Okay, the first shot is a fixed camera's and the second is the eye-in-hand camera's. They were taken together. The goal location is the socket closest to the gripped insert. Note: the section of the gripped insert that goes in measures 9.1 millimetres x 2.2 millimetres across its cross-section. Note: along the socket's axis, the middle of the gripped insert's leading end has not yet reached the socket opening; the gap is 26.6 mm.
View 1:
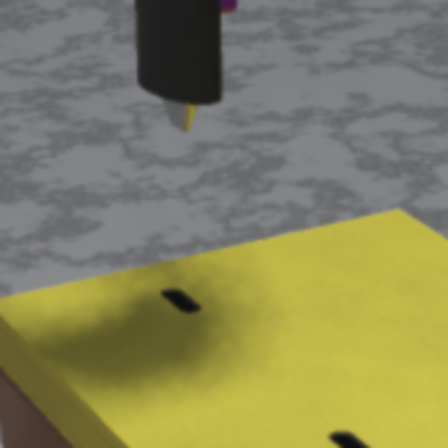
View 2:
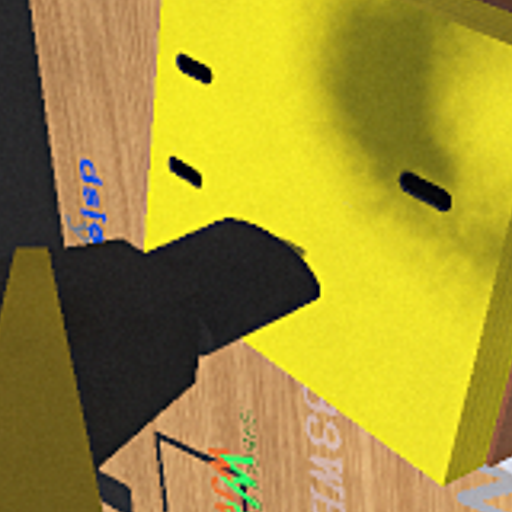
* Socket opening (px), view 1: (180, 300)
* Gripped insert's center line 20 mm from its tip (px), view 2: (186, 296)

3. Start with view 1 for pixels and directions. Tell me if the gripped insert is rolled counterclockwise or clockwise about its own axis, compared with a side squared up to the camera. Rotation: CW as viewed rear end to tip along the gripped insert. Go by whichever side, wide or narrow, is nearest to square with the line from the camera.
Counterclockwise
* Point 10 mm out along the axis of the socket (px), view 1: (177, 238)
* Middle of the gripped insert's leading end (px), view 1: (180, 127)
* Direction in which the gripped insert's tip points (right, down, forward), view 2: [0.81, -0.37, 0.45]
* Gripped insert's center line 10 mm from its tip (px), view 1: (178, 56)
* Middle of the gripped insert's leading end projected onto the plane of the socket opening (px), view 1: (188, 298)
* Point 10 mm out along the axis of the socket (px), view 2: (377, 208)
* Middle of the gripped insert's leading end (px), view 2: (292, 246)
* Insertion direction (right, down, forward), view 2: [0.84, -0.30, 0.45]

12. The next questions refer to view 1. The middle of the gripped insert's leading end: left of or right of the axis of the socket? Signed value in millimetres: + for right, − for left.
1.2

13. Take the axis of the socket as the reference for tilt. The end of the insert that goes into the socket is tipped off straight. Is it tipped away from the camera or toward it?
toward

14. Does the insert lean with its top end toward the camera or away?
away
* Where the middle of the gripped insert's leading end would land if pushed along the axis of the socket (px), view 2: (424, 199)

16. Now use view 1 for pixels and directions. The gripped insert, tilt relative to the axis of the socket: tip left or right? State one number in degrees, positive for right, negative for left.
-2
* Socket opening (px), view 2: (424, 191)

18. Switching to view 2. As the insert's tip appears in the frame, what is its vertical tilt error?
Tip tilted up
